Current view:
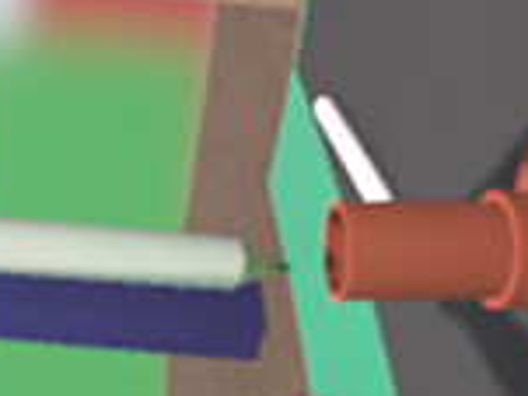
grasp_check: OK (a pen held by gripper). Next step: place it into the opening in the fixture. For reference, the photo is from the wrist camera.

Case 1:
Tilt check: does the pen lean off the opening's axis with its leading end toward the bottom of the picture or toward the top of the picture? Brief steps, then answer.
Leading end at [290, 268]
50 mm back along its center line: [39, 247]
If it were straight, that would be at [34, 270]
The difference has a component of 22.1 px toward the top of the picture
At about 5.44 px/mm, that's 22.1 / 5.44 = 4.1 mm
Its tail end leans asin(4.1 / 50) = 5° that way, so its leading end points toward the bottom of the picture
So: Down
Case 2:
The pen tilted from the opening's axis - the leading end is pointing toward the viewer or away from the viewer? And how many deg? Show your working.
If it were straight, the pen would be seen about 77° from end-on
It's seen about 60° from end-on
Its tail end leans 77 - 60 = 17° toward the viewer, so its leading end points away from the viewer
So: 17 degrees away
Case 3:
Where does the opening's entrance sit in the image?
[335, 251]
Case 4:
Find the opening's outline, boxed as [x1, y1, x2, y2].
[324, 207, 348, 294]
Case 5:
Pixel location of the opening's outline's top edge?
[334, 207]
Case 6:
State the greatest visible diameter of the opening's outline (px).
87
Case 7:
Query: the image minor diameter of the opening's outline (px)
23
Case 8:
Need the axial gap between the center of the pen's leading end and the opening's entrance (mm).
8.2
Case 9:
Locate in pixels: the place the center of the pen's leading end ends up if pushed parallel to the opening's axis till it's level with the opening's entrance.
[330, 267]
